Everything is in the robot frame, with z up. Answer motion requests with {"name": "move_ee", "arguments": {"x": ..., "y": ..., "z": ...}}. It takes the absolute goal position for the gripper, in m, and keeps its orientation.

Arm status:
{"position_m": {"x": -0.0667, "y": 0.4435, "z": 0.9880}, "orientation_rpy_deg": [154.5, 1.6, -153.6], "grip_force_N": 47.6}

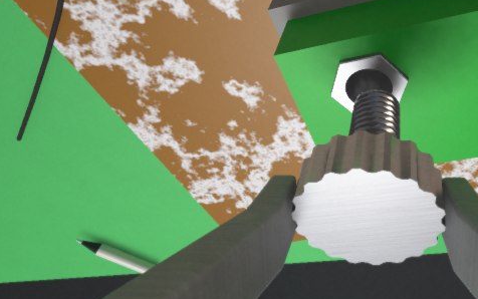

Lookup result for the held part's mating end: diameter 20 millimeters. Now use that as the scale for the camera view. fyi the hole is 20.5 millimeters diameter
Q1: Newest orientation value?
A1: [154.5, 1.6, -153.6]
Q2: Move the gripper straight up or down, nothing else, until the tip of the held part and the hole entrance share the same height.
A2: {"name": "move_ee", "arguments": {"x": -0.0667, "y": 0.4435, "z": 0.9787}}
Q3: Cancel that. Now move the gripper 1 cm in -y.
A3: {"name": "move_ee", "arguments": {"x": -0.0667, "y": 0.4335, "z": 0.9880}}
